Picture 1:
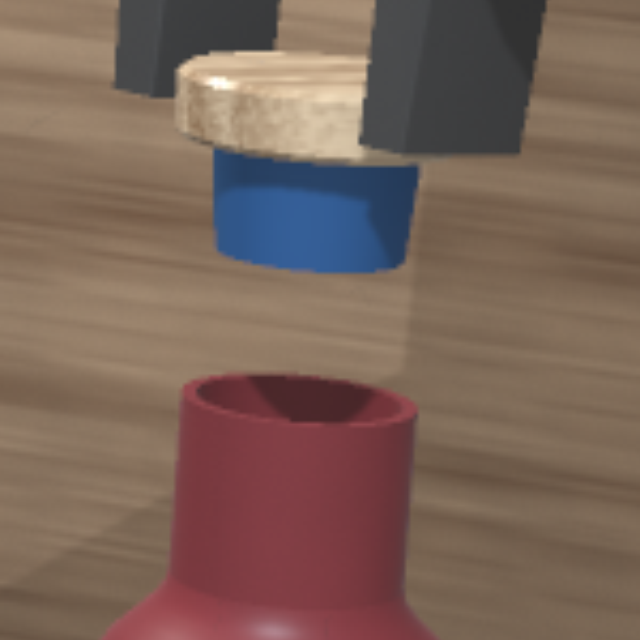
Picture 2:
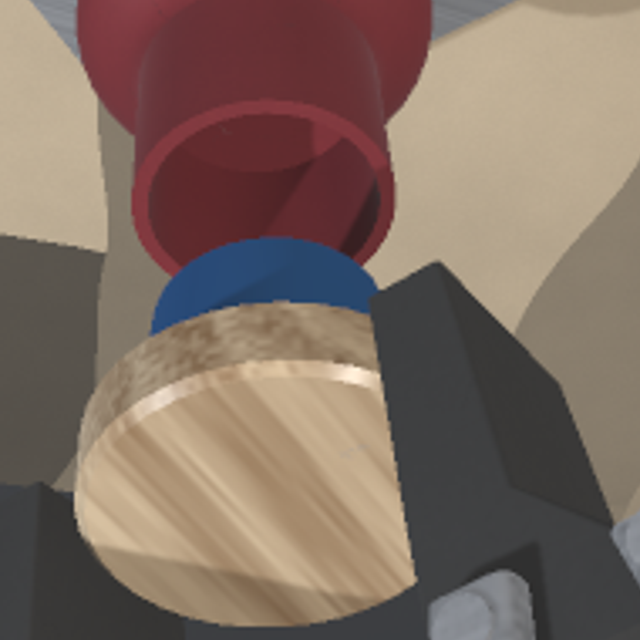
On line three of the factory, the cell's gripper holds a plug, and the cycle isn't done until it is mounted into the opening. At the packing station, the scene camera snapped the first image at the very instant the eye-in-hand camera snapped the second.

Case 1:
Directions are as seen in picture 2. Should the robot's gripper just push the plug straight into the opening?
Yes. It's lined up and straight, so guide it straight in.
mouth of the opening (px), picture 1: (299, 399)
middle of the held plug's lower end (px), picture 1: (309, 254)
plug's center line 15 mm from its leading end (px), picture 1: (318, 140)
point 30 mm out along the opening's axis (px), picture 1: (316, 173)
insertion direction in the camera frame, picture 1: [-0.07, 0.99, 0.09]
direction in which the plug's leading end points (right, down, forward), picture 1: [-0.07, 0.99, 0.09]
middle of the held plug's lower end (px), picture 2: (270, 325)
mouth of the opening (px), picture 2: (264, 206)
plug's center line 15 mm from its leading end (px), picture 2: (275, 435)
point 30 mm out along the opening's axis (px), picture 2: (274, 402)
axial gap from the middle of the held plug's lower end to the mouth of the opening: 1.93 cm
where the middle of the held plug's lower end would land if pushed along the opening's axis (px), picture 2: (264, 205)
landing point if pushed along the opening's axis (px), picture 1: (298, 399)
